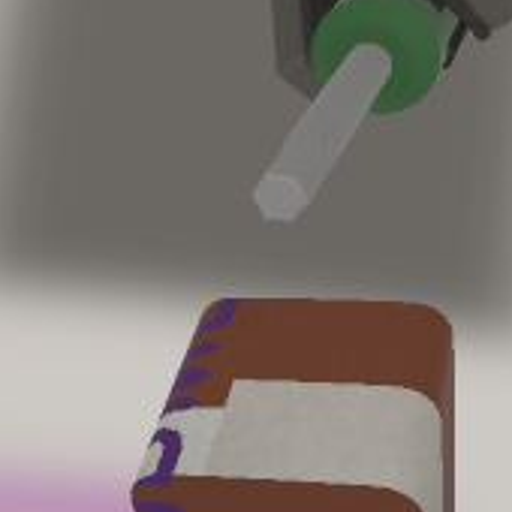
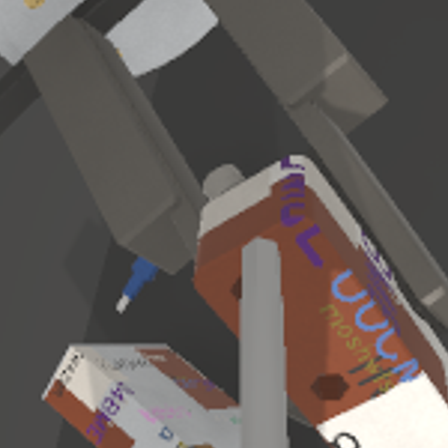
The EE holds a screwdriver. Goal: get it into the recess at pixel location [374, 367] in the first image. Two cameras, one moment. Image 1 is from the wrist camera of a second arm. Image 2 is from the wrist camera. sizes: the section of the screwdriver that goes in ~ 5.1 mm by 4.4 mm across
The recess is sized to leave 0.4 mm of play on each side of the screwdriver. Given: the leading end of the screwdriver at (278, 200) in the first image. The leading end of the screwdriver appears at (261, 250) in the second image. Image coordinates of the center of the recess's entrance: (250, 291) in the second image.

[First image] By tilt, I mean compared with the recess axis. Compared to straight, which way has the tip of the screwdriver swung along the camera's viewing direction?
Toward the camera
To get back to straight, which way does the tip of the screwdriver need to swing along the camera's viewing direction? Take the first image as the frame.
Away from the camera
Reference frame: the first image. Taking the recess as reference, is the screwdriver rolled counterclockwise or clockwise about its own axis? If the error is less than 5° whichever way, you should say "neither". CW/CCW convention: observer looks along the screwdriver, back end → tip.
Clockwise
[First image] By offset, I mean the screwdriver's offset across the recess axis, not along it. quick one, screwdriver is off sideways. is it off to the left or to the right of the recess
to the left
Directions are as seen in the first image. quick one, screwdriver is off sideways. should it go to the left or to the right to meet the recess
to the right
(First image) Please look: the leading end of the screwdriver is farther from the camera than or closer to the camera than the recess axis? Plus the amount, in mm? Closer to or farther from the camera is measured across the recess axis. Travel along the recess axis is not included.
Closer, 6.5 mm
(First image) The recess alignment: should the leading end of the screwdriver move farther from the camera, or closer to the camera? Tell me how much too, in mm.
Farther, 6.5 mm
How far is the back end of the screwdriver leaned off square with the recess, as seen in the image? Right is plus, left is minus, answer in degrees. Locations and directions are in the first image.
5°
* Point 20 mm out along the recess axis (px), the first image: (404, 233)
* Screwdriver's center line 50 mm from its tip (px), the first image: (388, 37)
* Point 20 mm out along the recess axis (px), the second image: (246, 377)
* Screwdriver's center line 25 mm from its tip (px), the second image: (263, 388)
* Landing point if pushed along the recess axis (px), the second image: (262, 213)
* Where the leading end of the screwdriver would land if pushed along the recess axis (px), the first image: (252, 267)
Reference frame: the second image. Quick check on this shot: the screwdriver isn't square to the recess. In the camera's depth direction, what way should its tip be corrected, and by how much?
Away from the camera, 7°
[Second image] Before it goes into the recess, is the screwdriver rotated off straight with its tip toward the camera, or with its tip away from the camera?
It's rotated with its tip toward the camera.
